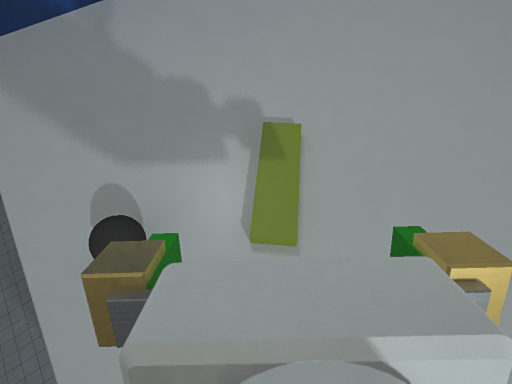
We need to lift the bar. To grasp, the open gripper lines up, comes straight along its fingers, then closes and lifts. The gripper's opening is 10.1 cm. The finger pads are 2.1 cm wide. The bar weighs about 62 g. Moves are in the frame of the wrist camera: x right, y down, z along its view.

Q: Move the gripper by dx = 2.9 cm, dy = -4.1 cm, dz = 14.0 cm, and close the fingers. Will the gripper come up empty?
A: No.

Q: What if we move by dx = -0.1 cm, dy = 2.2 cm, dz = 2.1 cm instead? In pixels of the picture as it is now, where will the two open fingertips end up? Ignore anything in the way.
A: [189, 283] and [371, 279]

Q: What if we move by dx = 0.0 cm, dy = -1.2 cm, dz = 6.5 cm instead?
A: [203, 215] and [349, 211]

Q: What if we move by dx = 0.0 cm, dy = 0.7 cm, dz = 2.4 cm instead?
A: [191, 254] and [370, 249]

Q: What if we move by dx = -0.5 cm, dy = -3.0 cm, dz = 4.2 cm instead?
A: [189, 189] and [351, 184]

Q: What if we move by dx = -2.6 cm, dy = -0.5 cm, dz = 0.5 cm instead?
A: [132, 240] and [333, 234]

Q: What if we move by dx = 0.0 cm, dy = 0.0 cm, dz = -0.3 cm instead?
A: [180, 252] and [391, 246]

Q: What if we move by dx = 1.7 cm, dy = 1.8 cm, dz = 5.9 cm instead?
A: [227, 261] and [377, 257]
